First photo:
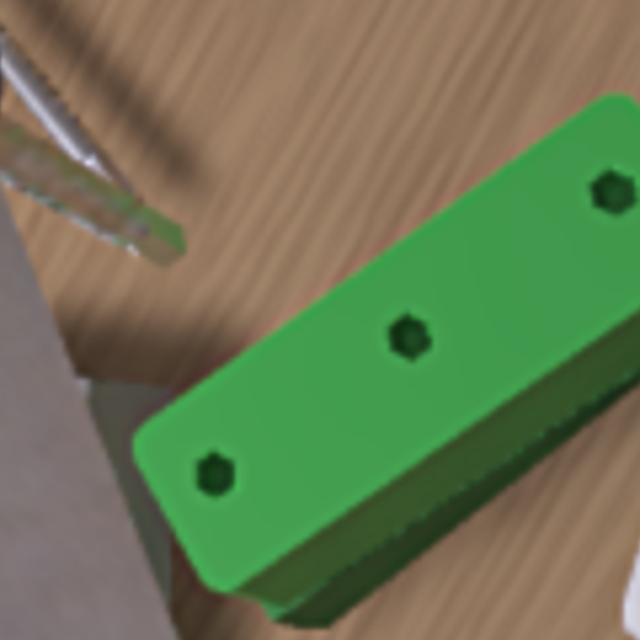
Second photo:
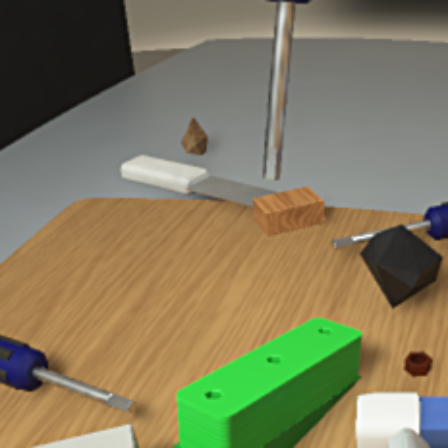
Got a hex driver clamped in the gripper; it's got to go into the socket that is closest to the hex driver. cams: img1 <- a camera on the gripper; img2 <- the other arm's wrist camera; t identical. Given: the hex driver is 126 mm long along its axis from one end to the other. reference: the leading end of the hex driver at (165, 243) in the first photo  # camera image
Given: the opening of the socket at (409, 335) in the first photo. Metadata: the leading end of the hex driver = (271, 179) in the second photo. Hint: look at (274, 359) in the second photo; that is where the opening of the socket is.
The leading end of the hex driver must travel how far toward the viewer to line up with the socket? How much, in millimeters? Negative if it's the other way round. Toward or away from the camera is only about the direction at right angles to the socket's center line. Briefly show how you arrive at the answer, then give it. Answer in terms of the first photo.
The first photo: tip at (165, 243), socket at (409, 335)
The second photo: tip at (271, 179), socket at (274, 359)
Let g be the gap along the axis, d the offset away from the first photo's camera, and s the offset downward in the first photo
s ≈ 4.9 mm
In the first photo it looks 24.2 mm out along the axis: 0.34 g + 0.94 d - 0.02 s = 24.2
In the second photo it looks 54.0 mm out along the axis: 0.89 g + 0.08 d - 0.46 s = 54.0
Solving: g = 62.9 mm, d = 3.1 mm
=> 3.1
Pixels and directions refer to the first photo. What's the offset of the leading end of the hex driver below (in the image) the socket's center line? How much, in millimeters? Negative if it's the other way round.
4.9
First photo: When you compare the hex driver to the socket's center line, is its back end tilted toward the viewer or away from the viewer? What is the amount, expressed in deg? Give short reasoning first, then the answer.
If it were straight, the hex driver would be seen about 26° from end-on
It's seen about 25° from end-on
Its back end leans 26 - 25 = 1° toward the viewer, so its tip points away from the viewer
=> 1 degree toward
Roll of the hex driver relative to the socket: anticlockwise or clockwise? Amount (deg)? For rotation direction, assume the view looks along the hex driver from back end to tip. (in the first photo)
Unclear from this view: probably between 10 degrees clockwise and 19 degrees anticlockwise. A closer look or another angle would help.
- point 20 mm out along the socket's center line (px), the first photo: (354, 302)
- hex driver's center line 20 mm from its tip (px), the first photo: (85, 195)
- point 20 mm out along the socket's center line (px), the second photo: (277, 305)
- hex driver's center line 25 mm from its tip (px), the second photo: (277, 96)
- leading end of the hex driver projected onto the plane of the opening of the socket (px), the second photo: (263, 365)
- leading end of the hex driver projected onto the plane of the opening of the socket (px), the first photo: (371, 359)
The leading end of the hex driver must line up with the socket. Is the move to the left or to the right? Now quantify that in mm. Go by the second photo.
3.7 mm right
